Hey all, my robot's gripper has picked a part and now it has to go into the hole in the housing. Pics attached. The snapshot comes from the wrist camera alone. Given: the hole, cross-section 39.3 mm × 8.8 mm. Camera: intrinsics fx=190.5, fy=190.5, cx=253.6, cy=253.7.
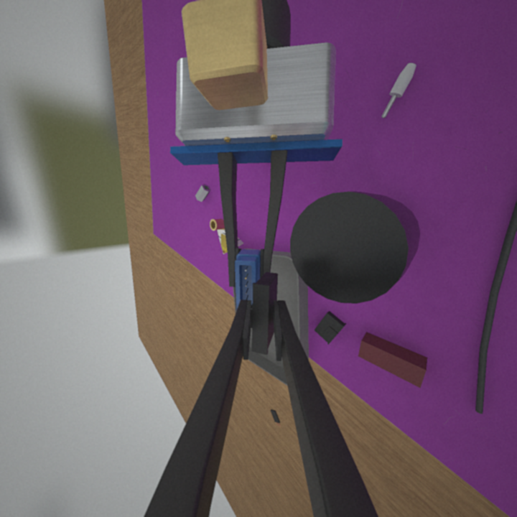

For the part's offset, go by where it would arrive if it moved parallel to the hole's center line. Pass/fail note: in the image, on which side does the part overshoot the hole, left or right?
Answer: Right
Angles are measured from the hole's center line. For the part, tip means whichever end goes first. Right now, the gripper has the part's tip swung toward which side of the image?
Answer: Right
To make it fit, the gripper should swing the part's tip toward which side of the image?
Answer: Left
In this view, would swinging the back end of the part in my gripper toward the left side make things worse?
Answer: Yes
